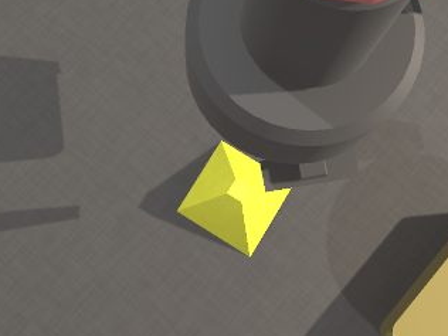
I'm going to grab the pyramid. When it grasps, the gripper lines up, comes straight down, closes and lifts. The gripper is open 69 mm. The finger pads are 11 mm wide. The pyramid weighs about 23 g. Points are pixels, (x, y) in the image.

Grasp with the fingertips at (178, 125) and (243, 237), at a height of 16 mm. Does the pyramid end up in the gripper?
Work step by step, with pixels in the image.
Way in: clear.
The fingers overlap it by 13 mm from their tips.
They meet a corner or a slope.
That's too steep for friction to hold.
Answer: No.
